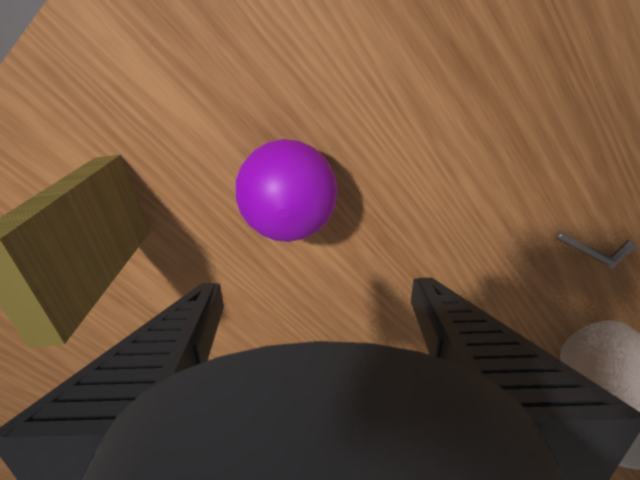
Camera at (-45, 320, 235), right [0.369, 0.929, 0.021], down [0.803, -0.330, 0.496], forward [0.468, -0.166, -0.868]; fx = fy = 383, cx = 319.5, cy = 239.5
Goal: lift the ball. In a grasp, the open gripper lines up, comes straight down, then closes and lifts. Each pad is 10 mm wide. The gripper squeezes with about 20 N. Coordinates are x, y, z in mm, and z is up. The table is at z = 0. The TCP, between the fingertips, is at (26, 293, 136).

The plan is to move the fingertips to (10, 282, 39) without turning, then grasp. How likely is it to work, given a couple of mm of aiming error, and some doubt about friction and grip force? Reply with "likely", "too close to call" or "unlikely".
unlikely

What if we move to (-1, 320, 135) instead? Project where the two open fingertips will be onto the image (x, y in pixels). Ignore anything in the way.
(260, 191) and (477, 186)

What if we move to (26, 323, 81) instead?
(310, 194) and (450, 191)

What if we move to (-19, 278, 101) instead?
(142, 152) and (315, 148)
